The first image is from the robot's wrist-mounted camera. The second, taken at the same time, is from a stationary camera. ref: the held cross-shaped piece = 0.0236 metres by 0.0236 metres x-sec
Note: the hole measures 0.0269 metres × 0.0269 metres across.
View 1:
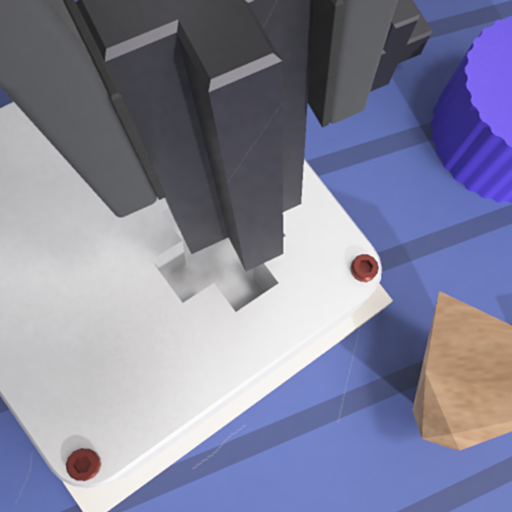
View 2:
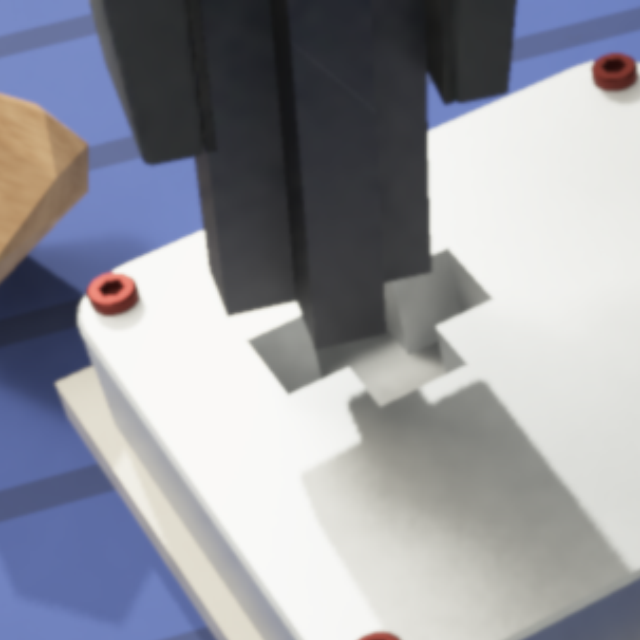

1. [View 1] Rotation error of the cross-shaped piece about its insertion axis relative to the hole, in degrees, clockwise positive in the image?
+11

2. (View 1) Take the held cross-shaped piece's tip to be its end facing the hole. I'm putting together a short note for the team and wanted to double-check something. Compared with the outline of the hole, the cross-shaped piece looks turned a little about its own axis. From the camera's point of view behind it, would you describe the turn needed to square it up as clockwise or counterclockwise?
Counterclockwise

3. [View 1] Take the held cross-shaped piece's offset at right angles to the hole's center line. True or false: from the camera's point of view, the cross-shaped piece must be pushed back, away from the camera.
False

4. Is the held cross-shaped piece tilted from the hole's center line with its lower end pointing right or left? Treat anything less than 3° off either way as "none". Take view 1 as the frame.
right

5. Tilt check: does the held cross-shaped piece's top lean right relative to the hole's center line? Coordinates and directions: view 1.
no

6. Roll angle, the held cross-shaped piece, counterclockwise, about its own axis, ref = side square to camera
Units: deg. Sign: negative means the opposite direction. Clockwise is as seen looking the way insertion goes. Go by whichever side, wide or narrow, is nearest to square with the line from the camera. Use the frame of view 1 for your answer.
16
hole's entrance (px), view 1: (220, 247)
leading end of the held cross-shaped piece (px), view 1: (238, 213)
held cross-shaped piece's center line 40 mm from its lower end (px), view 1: (208, 51)
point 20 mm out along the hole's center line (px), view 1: (221, 201)
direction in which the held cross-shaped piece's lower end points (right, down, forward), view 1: [0.00, 0.21, 0.98]
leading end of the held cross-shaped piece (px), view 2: (321, 275)
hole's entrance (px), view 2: (370, 319)
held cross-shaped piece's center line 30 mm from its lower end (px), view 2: (304, 62)
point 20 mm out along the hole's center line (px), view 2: (339, 186)
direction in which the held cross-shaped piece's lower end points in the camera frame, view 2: [-0.07, 0.64, 0.76]
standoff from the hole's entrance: 9.7 mm
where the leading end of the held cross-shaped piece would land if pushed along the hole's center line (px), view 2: (336, 338)
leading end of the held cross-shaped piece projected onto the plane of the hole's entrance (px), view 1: (236, 234)

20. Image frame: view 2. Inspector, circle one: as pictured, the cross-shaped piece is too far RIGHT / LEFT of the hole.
Left
